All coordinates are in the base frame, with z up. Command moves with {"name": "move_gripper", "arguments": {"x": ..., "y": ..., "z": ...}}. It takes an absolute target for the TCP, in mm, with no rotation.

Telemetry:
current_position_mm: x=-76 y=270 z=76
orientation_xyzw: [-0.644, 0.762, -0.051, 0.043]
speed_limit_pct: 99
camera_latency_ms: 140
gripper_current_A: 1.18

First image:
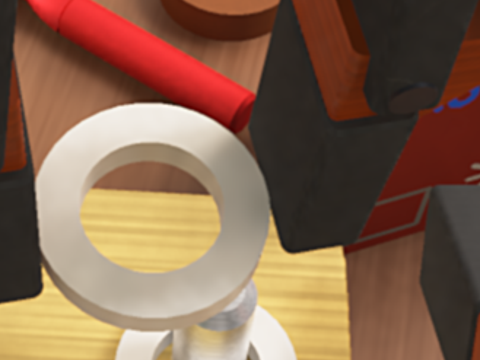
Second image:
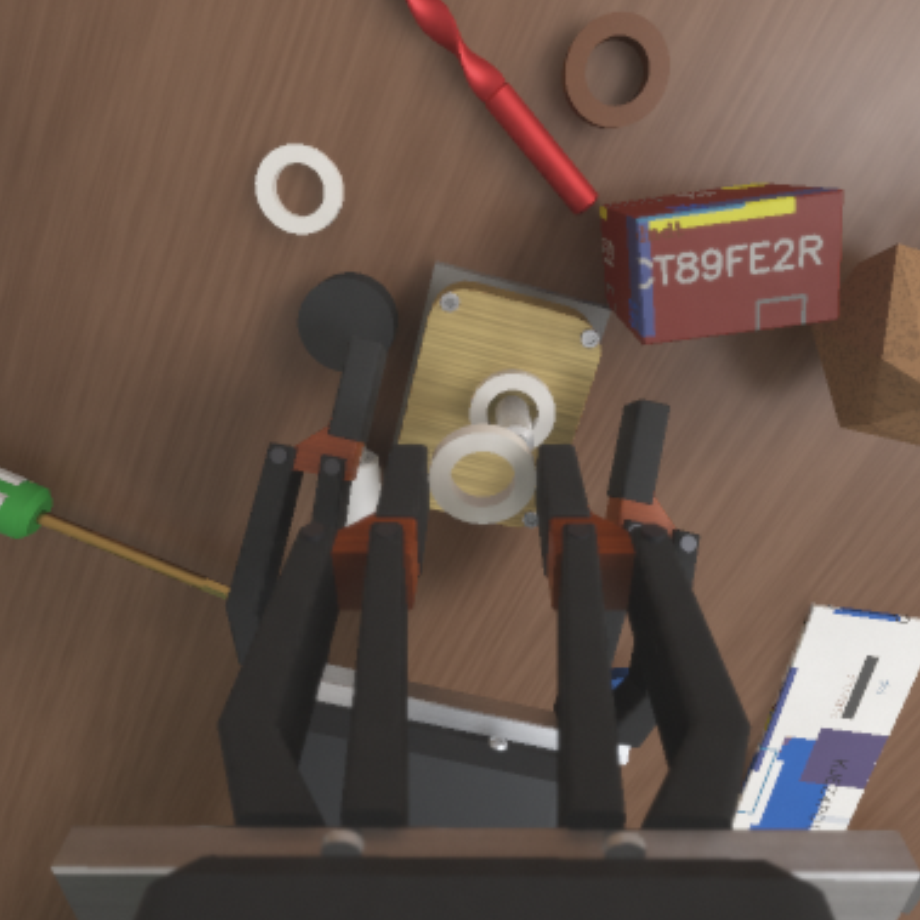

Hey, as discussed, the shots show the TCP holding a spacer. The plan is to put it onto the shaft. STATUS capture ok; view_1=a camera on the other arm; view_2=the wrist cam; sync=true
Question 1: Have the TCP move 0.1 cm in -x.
{"name": "move_gripper", "arguments": {"x": -77, "y": 270, "z": 76}}
